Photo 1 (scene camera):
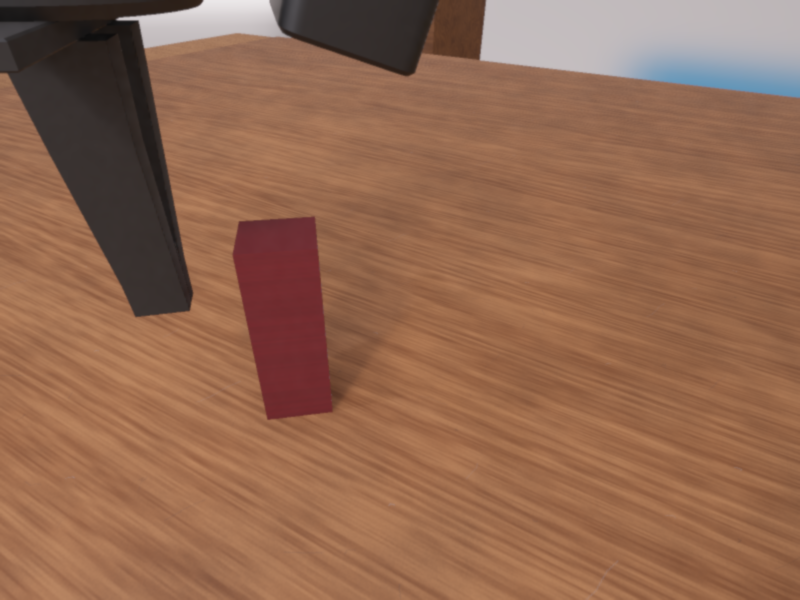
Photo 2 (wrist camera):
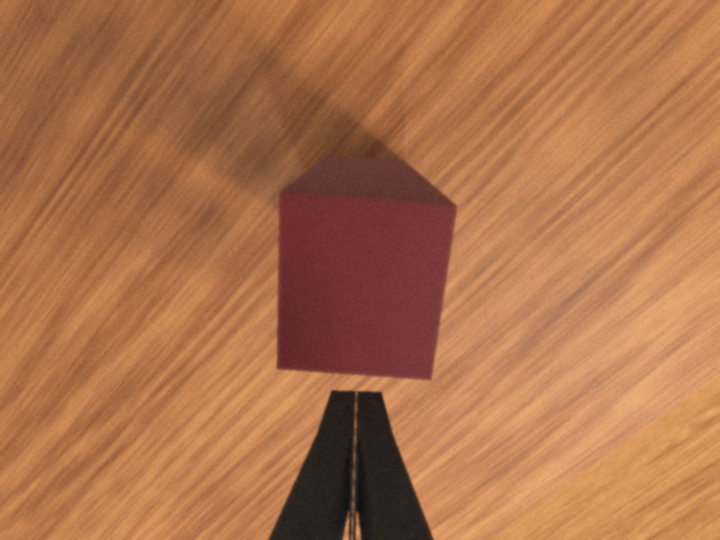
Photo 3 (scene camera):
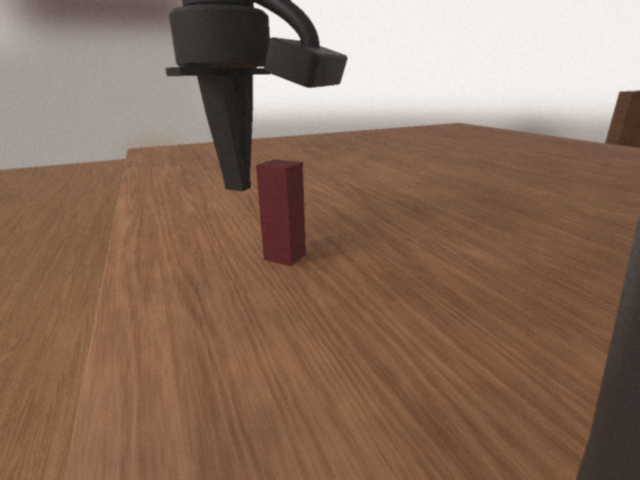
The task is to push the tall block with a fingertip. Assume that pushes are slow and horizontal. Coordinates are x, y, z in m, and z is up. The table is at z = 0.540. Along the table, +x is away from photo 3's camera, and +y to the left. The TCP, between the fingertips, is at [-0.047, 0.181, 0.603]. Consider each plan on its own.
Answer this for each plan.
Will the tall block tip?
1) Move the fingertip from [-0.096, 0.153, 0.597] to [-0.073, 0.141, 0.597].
Yes.
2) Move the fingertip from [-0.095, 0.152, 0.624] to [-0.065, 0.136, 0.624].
Yes.
